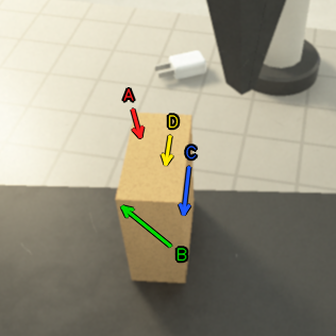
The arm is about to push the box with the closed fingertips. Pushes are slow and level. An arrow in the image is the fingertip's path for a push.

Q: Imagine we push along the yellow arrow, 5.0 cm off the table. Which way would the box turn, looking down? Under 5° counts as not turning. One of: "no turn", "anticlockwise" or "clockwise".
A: no turn
